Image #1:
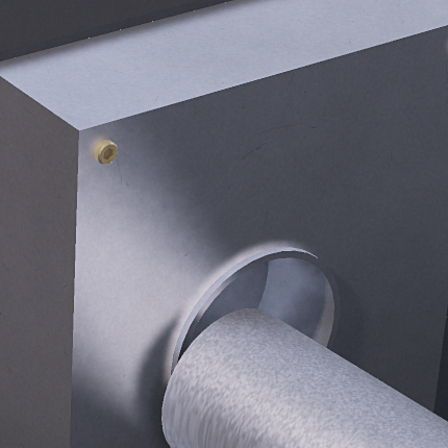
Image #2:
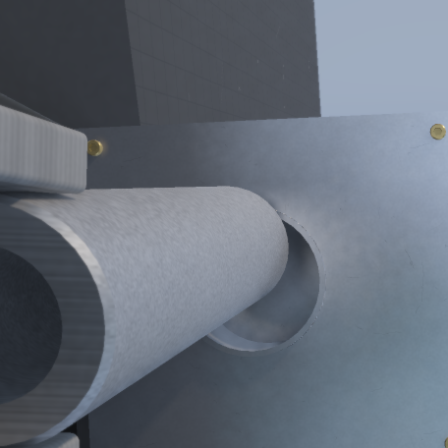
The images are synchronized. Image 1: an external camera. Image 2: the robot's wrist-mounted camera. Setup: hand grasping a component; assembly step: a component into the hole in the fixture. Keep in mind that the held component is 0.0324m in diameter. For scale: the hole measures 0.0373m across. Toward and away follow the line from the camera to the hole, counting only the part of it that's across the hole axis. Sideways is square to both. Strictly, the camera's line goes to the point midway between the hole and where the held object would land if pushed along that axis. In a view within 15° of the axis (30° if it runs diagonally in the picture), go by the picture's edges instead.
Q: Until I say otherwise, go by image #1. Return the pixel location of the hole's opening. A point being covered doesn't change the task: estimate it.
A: (259,344)

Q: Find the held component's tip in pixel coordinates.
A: (225,384)

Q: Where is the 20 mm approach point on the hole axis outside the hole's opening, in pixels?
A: (327,394)

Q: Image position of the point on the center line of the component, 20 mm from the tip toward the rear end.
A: (299,433)

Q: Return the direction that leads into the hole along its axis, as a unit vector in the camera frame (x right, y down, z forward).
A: [-0.51, -0.40, 0.77]

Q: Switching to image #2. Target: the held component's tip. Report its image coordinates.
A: (227,247)

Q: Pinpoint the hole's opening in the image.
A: (250,281)

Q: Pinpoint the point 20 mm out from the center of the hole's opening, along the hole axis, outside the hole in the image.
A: (230,284)

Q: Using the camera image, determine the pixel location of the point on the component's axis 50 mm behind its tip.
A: (165,267)

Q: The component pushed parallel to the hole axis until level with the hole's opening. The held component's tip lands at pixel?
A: (229,247)

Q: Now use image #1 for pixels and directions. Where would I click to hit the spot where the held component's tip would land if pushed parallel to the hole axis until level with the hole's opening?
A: (219,380)

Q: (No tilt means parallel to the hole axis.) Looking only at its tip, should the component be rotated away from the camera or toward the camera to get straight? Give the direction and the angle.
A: Away from the camera, 3°

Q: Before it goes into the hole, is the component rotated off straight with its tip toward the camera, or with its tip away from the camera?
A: It's rotated with its tip toward the camera.

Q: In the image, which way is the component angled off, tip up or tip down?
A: Tip down

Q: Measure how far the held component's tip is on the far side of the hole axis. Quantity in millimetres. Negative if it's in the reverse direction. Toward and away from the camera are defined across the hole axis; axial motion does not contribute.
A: -3

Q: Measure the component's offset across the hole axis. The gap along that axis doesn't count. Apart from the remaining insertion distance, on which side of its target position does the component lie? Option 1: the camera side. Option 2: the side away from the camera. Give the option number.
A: 1

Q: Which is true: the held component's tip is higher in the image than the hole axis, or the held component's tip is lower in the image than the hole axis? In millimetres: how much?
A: lower, 10 mm

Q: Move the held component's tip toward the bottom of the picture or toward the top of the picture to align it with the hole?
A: up

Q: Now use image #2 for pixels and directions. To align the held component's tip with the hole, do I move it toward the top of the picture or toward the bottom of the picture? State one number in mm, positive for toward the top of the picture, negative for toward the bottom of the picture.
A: -9

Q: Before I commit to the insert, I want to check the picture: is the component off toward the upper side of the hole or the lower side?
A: It's off toward the upper side in the picture.
